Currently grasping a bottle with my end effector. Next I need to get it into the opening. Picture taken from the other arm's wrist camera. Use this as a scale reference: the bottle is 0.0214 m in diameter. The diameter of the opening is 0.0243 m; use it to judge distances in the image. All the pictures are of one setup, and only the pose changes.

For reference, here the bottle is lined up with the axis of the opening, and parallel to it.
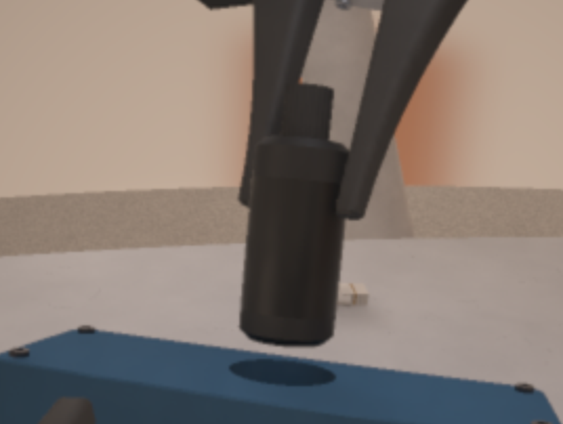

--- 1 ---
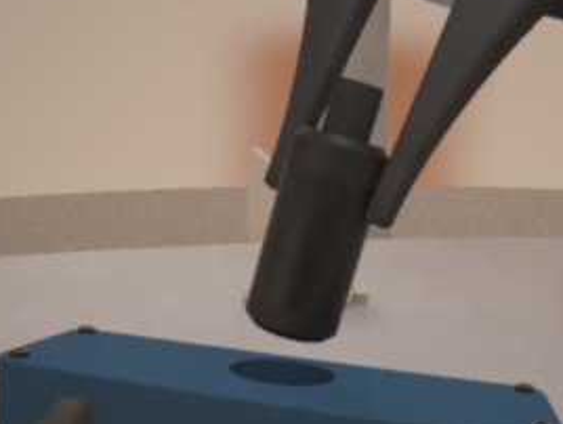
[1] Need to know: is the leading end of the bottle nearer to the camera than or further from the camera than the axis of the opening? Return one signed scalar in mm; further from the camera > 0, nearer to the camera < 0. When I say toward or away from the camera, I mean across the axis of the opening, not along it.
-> +0.9
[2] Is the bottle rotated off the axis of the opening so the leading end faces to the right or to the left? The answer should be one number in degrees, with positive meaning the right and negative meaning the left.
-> -10
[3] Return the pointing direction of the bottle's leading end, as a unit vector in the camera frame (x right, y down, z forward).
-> [-0.28, 0.92, 0.26]
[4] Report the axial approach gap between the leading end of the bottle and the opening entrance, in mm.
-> 9.9 mm

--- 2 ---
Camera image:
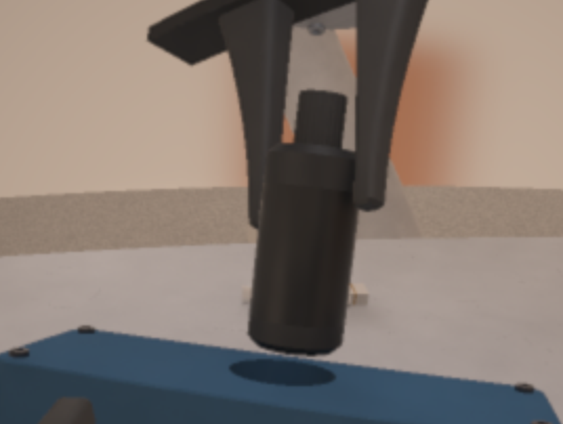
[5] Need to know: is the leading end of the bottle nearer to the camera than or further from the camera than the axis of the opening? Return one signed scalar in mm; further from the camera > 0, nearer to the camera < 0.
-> -1.0
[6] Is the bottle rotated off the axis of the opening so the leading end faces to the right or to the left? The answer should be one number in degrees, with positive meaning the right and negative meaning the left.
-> -1
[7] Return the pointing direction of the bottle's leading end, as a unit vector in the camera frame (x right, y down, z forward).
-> [-0.12, 0.98, 0.18]
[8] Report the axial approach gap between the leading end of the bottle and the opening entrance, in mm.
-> 6.1 mm

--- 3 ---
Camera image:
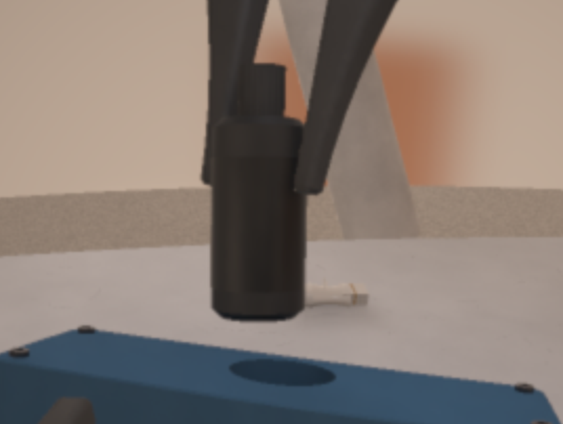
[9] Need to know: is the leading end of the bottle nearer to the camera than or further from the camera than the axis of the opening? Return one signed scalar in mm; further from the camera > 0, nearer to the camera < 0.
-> +3.0
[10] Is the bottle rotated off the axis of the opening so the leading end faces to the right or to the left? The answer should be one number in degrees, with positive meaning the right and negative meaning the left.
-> +4
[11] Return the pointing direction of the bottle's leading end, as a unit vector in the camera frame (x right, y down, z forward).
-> [-0.02, 0.98, 0.19]
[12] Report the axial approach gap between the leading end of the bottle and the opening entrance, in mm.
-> 11.8 mm

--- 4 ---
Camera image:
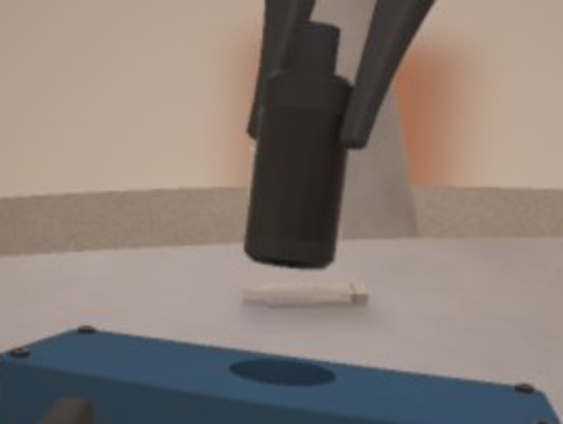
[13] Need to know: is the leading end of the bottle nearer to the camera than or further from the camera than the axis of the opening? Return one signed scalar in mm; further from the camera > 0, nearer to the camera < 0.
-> +9.1
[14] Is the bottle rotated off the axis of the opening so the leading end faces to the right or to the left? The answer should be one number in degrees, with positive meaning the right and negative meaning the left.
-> -1
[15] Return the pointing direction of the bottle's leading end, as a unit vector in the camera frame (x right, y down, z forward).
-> [-0.13, 0.97, 0.19]
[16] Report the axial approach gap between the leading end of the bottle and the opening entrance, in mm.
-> 23.6 mm

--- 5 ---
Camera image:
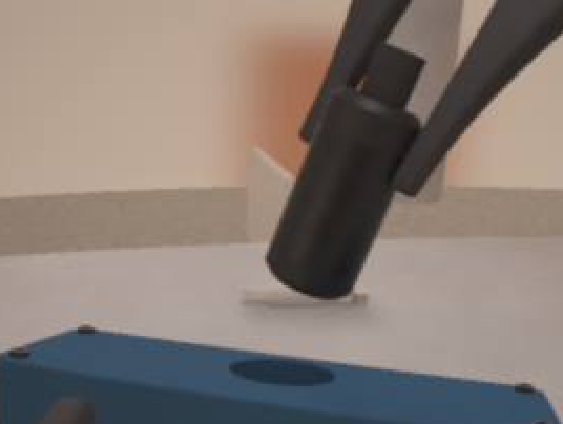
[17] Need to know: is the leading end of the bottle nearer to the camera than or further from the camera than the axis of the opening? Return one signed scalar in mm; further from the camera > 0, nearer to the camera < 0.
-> +5.3
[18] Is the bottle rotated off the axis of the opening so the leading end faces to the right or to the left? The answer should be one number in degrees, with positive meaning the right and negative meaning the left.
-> -16
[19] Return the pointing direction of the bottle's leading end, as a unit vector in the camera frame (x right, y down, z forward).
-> [-0.38, 0.85, 0.37]
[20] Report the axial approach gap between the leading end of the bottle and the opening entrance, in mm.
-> 20.3 mm

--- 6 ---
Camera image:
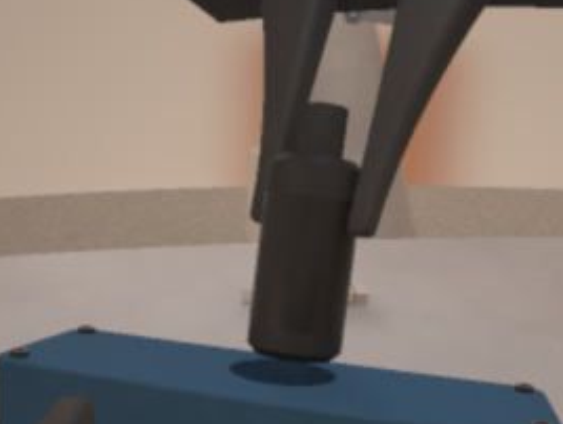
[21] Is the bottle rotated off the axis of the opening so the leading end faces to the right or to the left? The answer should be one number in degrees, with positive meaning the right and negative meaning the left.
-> -2
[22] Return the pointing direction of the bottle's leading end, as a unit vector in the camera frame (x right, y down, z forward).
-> [-0.13, 0.98, 0.12]
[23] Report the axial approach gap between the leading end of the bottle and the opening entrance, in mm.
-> 4.0 mm

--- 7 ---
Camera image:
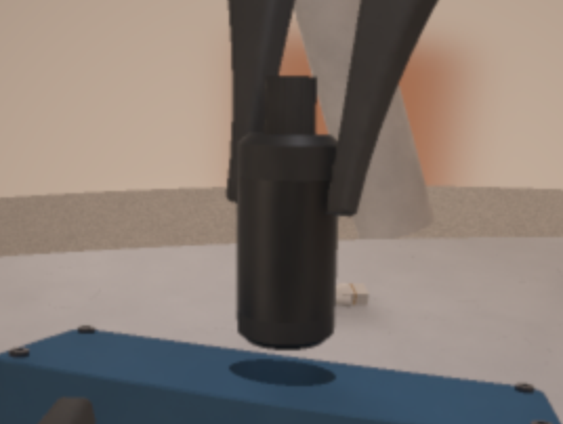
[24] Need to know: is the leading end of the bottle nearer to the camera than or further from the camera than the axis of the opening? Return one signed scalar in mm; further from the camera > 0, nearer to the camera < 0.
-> -2.8
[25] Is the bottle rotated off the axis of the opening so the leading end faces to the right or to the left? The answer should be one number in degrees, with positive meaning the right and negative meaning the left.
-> +4
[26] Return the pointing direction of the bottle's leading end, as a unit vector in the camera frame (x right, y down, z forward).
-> [-0.04, 0.95, 0.30]
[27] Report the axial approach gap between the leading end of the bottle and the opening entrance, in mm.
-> 8.4 mm
